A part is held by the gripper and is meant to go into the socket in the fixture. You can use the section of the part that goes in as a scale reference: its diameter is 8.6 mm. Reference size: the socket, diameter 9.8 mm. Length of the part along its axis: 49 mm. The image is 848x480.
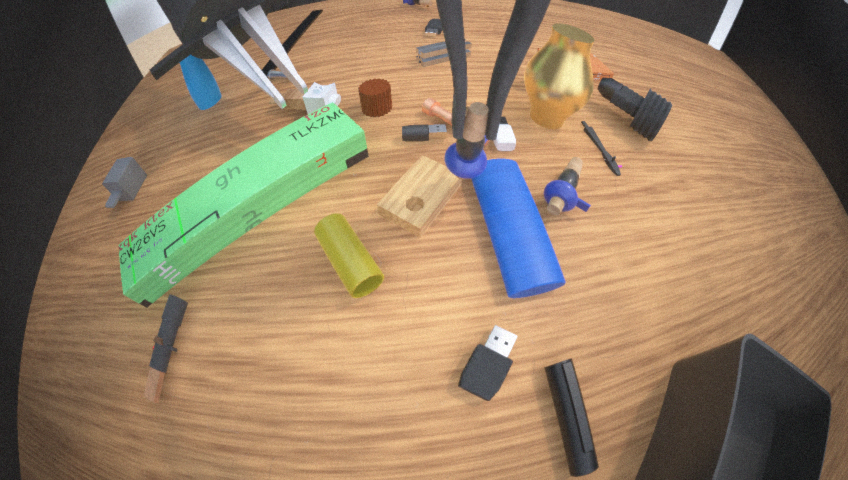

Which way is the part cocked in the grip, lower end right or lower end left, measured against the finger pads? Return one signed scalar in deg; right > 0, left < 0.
-2

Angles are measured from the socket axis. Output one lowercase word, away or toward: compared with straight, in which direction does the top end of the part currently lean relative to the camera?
toward

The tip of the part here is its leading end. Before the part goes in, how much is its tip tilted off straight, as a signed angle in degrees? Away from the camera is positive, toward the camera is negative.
+8°

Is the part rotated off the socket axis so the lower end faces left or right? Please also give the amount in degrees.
Left, 3 degrees

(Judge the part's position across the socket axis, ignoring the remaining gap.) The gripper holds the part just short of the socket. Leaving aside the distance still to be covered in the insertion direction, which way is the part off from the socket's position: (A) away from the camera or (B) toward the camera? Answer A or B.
A

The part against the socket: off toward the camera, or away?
away

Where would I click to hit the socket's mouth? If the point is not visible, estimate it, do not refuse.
(414, 203)

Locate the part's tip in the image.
(462, 173)

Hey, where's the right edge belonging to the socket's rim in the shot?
(423, 204)

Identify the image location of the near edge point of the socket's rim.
(413, 210)

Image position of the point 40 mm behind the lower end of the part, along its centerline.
(475, 122)

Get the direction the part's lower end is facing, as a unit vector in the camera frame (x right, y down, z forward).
[-0.04, 0.37, 0.93]

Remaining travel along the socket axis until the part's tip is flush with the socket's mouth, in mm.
12.6 mm

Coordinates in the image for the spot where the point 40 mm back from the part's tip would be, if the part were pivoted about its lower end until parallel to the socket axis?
(470, 113)

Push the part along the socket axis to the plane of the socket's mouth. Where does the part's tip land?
(460, 187)
